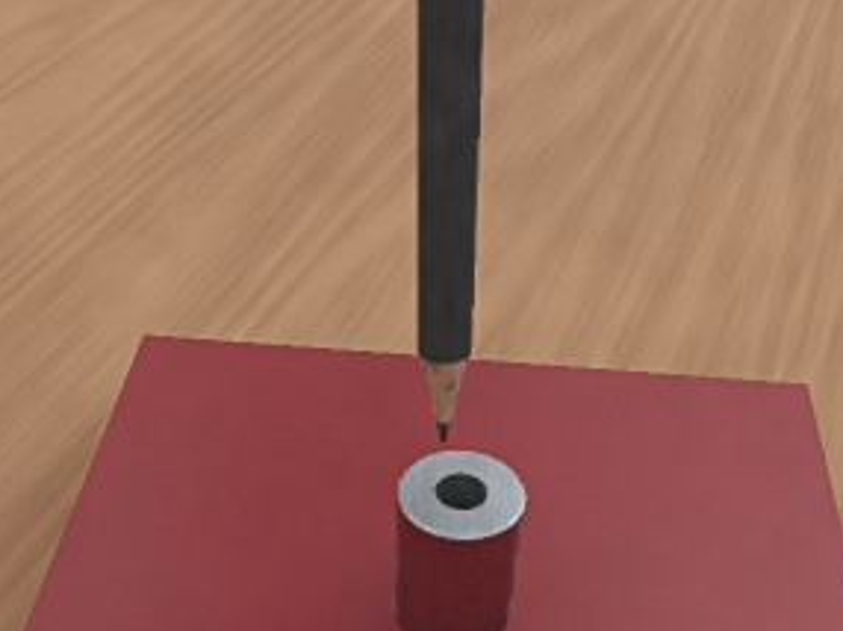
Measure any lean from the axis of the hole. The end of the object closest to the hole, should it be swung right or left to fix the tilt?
It should be swung left.

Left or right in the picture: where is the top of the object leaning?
Left

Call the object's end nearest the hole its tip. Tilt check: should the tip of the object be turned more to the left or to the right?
left

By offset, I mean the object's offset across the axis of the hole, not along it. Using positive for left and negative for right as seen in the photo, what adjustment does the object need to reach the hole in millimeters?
-3.3 mm

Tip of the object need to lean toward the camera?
No
